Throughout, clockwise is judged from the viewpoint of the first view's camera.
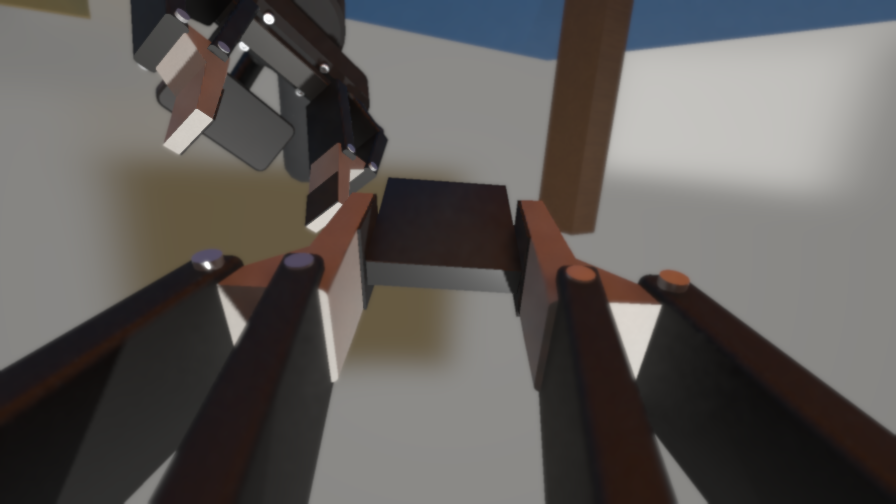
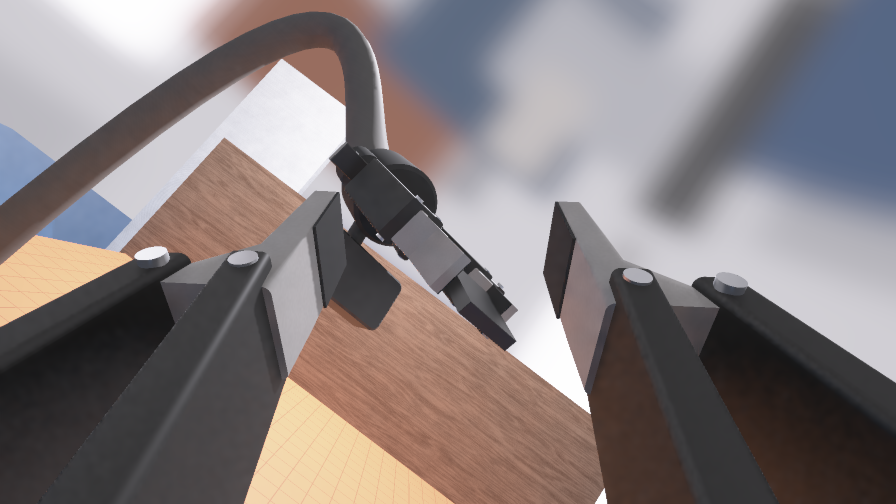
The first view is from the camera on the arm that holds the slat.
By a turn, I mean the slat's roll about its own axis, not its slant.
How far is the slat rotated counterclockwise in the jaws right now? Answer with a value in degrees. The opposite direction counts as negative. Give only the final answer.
-2
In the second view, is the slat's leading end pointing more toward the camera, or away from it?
Toward
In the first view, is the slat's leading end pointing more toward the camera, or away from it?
Away
